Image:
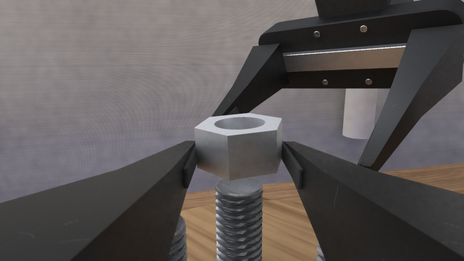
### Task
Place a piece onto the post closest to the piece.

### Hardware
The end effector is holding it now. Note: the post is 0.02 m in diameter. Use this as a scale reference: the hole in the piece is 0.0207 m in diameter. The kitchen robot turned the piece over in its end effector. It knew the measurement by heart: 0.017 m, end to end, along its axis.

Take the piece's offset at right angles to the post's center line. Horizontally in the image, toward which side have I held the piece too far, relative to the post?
The right.
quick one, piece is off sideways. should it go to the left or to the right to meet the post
to the left
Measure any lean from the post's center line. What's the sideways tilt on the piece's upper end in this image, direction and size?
Left, 2°
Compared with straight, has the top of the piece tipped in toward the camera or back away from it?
It has tipped 3 degrees in toward the camera.
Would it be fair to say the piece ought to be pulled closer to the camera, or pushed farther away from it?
pulled
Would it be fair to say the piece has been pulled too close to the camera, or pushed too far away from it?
pushed
